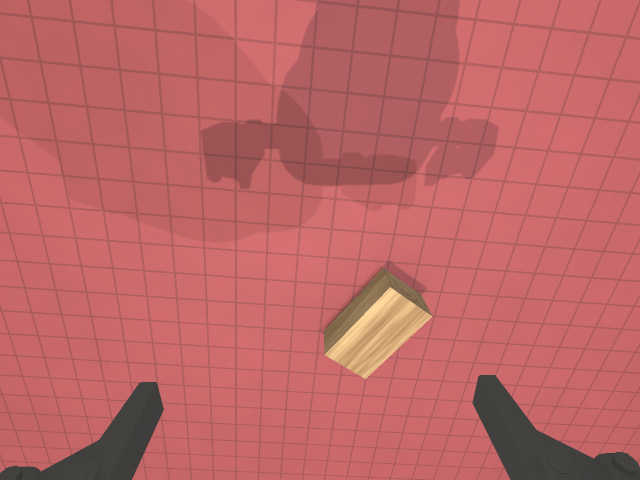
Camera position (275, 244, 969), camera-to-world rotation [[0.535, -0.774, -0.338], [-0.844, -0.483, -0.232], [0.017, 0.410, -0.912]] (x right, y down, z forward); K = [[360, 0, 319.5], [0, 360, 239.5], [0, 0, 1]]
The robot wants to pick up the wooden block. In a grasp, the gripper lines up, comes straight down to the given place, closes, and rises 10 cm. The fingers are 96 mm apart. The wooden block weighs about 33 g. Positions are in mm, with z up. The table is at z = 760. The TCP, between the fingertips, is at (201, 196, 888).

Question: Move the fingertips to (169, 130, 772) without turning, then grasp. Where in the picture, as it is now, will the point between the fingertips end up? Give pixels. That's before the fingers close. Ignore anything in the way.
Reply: (373, 323)

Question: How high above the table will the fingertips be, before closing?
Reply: 12 mm

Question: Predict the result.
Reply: It's held firmly, and lifts cleanly.
